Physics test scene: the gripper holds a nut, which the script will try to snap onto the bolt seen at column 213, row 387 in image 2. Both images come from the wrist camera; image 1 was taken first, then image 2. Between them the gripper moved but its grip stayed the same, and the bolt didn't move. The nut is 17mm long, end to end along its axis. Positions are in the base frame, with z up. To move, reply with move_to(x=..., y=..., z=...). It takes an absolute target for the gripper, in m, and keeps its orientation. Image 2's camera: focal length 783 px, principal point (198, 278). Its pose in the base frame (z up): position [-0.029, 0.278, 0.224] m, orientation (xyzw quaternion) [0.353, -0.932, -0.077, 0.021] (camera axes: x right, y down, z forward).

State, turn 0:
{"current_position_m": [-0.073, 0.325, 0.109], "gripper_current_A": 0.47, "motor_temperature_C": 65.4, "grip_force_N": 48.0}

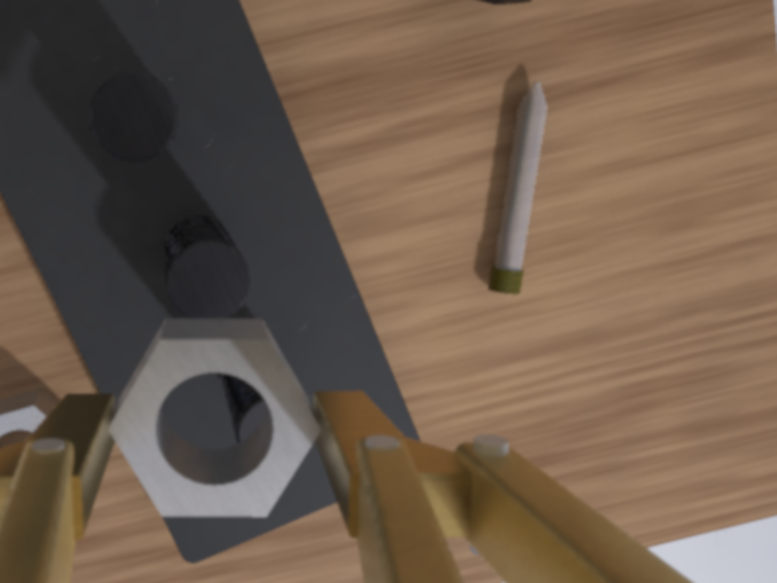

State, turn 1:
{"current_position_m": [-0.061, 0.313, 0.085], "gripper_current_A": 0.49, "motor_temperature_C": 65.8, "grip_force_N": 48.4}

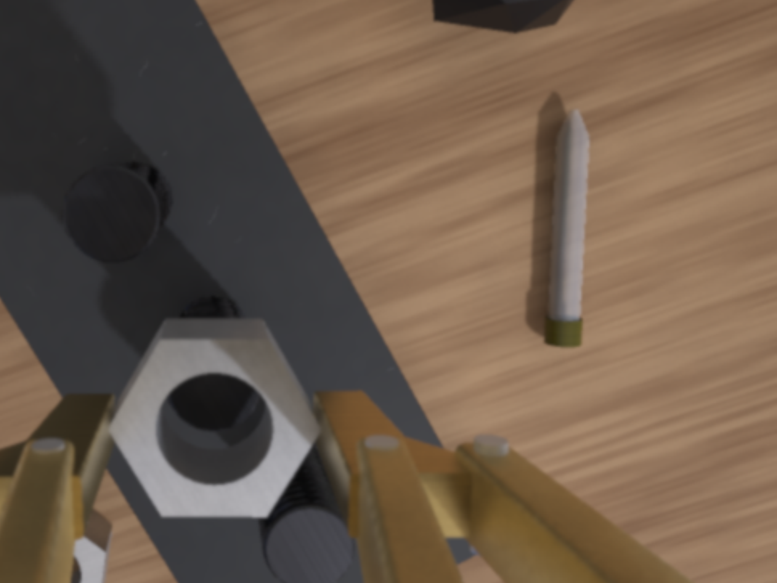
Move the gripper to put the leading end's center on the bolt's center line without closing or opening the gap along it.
move_to(x=-0.061, y=0.313, z=0.085)

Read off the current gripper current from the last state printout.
0.49 A
